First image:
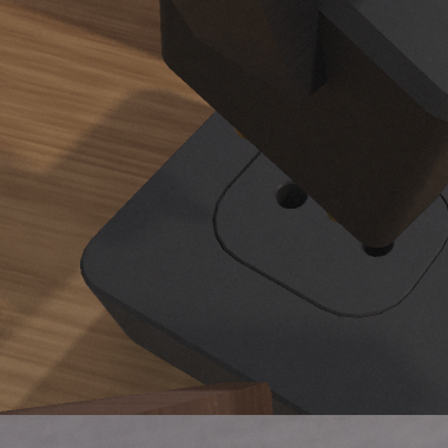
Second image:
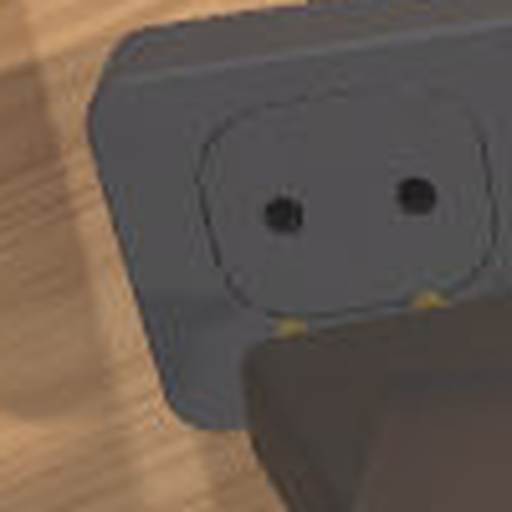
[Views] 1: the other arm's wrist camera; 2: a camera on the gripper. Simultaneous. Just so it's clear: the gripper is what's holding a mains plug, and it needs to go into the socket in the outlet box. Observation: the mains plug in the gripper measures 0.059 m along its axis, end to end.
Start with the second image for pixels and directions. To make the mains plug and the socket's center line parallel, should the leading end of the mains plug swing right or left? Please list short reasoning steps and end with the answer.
Leading end at (360, 319)
10 mm back along its center line: (385, 349)
If it were straight, that would be at (360, 355)
The difference has a component of 24.9 px right
At about 7.89 px/mm, that's 24.9 / 7.89 = 3.2 mm
Its back end leans asin(3.2 / 10) = 19° that way, so its leading end points left
So: right
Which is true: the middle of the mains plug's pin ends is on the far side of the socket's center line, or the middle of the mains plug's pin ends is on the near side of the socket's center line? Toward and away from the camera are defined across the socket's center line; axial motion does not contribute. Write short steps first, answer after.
The second image: leading end at (360, 319), socket at (349, 208)
The first image: leading end at (294, 170), socket at (333, 218)
Let g be the gap along the axis, d the offset away from the second image's camera, and s the offset to the right in the second image
s ≈ 1.4 mm
In the second image it looks 14.4 mm out along the axis: 0.4 g + 0.92 d - 0.01 s = 14.4
In the first image it looks 8.6 mm out along the axis: 0.54 g - 0.46 d - 0.7 s = 8.6
Solving: g = 22.7 mm, d = 5.8 mm
So: far side
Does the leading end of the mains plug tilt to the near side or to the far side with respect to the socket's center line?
far side
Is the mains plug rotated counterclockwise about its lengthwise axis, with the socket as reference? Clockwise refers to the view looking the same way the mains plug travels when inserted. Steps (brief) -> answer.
Across its leading end, its midline runs from (275, 335) to (441, 303)
Matched to the socket, that would run from (277, 345) to (440, 293)
So it's rolled about 7° clockwise
So: no
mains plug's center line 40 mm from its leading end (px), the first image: (331, 34)
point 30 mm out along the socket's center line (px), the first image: (308, 115)
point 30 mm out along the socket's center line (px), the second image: (349, 303)
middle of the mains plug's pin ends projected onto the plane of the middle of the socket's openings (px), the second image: (359, 246)
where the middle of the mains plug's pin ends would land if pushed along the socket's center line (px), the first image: (315, 243)
